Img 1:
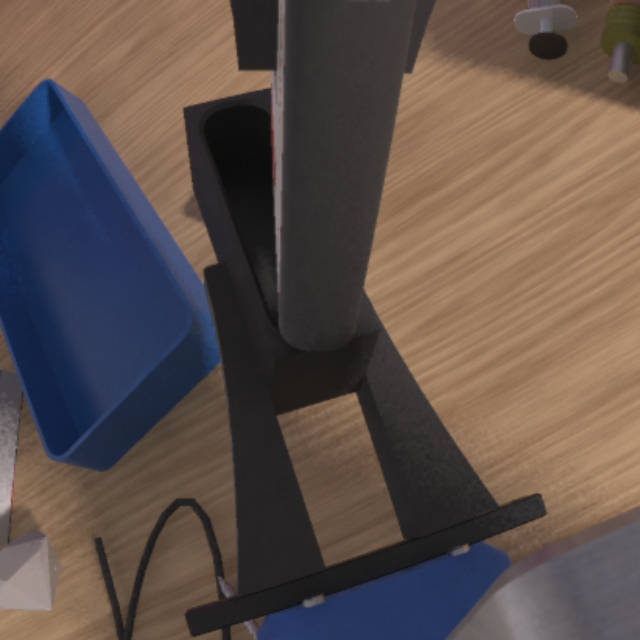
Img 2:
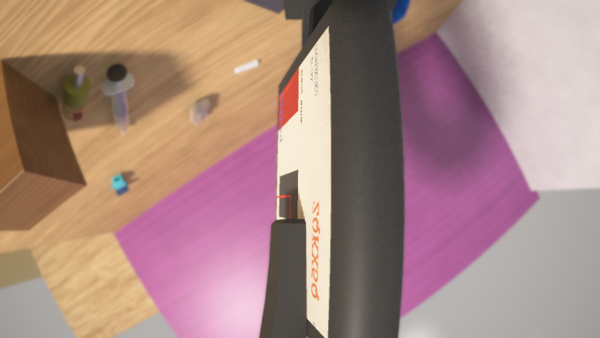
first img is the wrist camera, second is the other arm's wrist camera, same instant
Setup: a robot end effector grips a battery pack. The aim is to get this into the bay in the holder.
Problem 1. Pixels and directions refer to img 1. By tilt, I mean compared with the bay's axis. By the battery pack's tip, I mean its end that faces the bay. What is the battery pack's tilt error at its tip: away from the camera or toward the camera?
The tip is off by 4° toward the camera.

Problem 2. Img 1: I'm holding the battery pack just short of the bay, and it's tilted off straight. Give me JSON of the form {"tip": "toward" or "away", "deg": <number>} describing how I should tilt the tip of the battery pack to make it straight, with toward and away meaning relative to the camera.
{"tip": "away", "deg": 4}

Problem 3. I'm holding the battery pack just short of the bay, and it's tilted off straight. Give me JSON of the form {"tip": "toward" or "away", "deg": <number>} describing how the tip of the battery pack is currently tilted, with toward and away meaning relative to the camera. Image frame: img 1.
{"tip": "toward", "deg": 4}

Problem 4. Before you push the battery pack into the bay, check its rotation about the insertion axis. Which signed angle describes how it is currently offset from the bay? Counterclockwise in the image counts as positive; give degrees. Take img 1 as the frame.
-17°

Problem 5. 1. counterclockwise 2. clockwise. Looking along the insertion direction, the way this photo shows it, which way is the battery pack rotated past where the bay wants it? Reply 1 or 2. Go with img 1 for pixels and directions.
2

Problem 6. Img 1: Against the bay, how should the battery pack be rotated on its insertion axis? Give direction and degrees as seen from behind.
Anticlockwise 17°

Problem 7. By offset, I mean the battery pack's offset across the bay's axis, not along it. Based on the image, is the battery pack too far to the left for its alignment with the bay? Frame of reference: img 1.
No

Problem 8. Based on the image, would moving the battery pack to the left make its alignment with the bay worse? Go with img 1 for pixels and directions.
No

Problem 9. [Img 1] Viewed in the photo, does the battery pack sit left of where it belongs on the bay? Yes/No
No

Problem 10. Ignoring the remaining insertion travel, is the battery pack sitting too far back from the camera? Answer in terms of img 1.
No.
